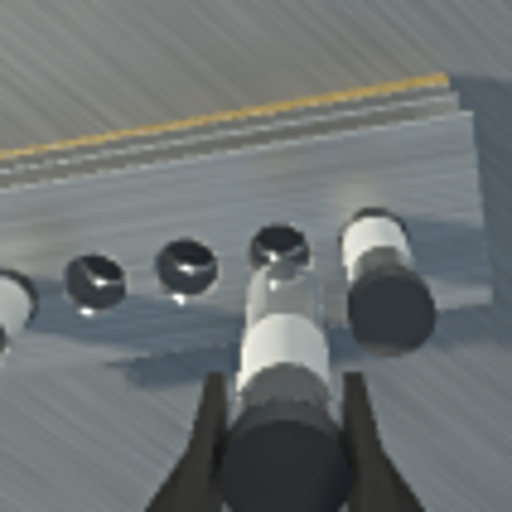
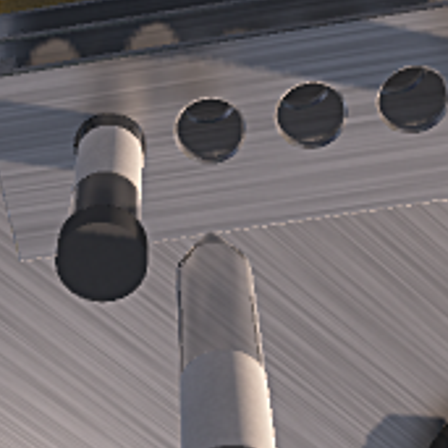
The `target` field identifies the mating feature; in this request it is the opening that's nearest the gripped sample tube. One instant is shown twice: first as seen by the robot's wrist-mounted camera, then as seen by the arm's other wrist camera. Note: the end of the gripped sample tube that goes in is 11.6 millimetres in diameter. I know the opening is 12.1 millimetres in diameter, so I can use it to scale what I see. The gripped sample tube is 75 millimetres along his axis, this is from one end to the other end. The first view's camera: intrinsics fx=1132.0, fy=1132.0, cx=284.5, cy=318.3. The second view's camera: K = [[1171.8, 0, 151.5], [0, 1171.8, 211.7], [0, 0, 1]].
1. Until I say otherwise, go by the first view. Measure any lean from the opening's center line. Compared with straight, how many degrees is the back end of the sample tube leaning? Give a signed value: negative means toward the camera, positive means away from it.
-2°
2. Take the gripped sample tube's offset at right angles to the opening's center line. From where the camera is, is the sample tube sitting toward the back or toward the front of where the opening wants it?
front
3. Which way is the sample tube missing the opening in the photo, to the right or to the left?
It's missing it to the right.
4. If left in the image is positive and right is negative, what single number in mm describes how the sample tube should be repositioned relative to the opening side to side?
+1.0 mm
